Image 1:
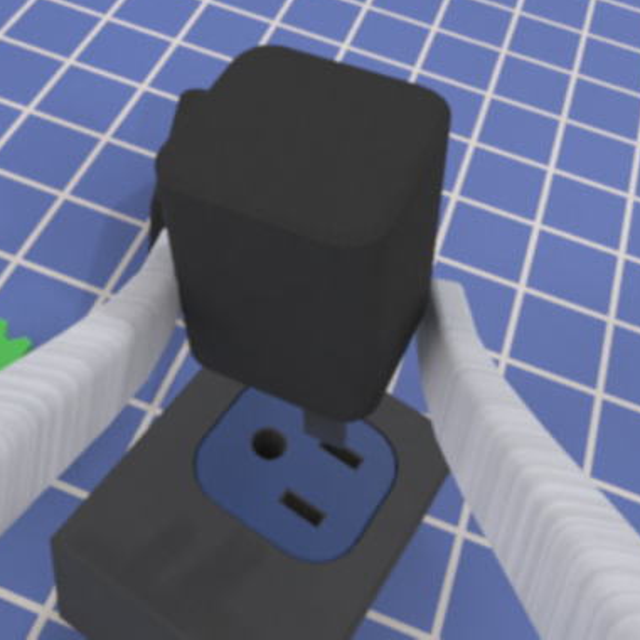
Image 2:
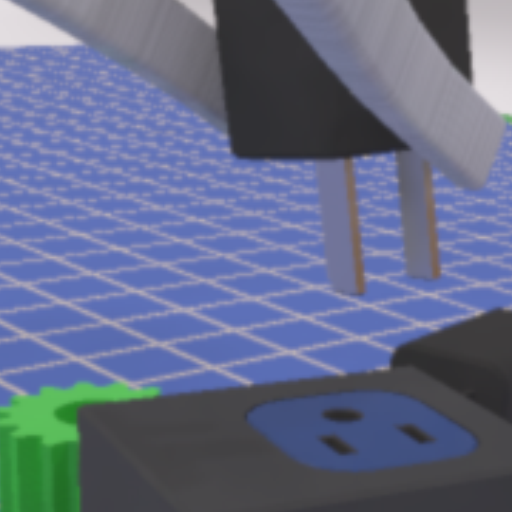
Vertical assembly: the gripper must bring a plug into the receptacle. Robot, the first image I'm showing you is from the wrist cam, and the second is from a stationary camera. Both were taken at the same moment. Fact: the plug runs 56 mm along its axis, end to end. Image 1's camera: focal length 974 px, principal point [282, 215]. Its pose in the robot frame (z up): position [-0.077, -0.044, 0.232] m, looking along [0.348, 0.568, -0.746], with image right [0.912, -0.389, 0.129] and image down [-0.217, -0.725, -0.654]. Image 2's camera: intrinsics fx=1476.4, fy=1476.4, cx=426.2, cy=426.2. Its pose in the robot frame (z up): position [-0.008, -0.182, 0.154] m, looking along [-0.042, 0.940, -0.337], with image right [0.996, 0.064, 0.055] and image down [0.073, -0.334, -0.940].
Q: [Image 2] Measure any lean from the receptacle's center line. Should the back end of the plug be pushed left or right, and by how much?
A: Right, 8°
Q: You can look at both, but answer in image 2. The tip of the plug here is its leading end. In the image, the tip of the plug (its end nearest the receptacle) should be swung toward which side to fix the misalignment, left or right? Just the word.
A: left
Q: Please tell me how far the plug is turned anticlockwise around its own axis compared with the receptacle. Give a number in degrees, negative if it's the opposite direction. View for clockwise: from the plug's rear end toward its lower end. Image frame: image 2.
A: 7
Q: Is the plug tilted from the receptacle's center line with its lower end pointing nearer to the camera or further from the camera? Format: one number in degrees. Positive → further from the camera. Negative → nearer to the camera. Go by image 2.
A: -5
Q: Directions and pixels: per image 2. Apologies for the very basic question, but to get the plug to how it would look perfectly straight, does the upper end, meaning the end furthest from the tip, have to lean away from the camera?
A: No
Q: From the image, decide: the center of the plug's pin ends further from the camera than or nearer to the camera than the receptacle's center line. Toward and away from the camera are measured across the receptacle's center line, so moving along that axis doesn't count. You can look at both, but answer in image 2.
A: further
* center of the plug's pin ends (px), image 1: [312, 393]
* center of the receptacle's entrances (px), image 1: [297, 462]
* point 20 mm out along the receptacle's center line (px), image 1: [315, 403]
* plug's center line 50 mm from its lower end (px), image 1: [306, 166]
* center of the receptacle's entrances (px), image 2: [360, 427]
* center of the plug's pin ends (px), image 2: [366, 283]
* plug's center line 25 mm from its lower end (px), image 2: [348, 103]
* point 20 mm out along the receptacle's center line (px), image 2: [366, 294]
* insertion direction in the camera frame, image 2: [-0.06, 0.94, 0.34]
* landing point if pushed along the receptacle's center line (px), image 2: [360, 424]
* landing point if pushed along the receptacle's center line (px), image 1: [293, 457]
